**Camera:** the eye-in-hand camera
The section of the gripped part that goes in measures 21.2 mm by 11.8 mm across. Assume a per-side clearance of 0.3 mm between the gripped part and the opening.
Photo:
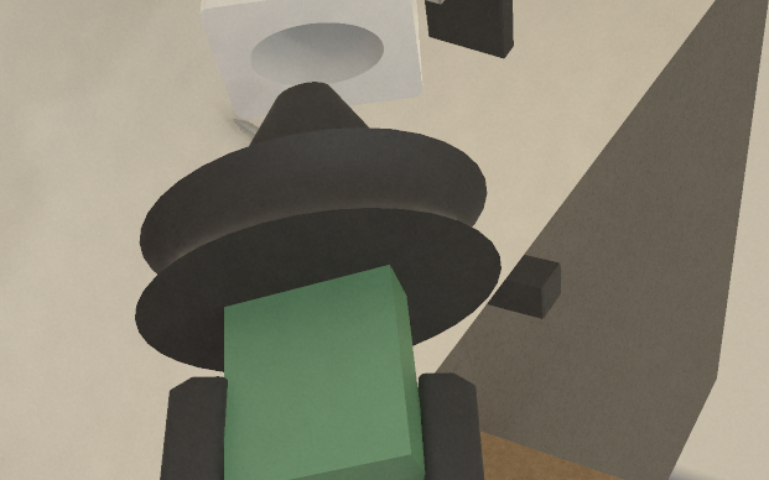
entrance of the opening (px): (316, 55)
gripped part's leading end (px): (303, 96)
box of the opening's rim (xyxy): [249, 22, 383, 85]
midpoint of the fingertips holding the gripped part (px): (323, 383)
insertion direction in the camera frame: [-0.02, -0.85, 0.53]
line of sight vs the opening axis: 41°
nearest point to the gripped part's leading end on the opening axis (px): (315, 92)
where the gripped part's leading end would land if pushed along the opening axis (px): (304, 59)

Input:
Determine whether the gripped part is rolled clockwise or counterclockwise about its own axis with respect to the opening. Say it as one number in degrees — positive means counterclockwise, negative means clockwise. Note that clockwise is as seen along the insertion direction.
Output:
9

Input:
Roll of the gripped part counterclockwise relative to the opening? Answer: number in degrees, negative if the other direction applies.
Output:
9

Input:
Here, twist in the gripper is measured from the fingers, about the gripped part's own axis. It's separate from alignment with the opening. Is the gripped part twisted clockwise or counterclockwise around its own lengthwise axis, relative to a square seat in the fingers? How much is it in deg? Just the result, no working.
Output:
18° counterclockwise

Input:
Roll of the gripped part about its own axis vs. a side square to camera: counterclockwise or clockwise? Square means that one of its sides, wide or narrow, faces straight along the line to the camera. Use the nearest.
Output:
counterclockwise

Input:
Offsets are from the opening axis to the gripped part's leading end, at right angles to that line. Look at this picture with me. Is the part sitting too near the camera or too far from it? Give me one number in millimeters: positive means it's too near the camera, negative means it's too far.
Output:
-0.9 mm

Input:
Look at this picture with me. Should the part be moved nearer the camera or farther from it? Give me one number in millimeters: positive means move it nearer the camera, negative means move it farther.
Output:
+0.9 mm

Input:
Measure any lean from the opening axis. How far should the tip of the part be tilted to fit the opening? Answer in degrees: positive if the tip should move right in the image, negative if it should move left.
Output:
+3°

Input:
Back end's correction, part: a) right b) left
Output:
b

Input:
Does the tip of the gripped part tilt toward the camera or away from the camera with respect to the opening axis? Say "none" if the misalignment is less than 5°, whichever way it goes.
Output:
none

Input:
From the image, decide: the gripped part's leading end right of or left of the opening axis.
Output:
left
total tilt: 4°
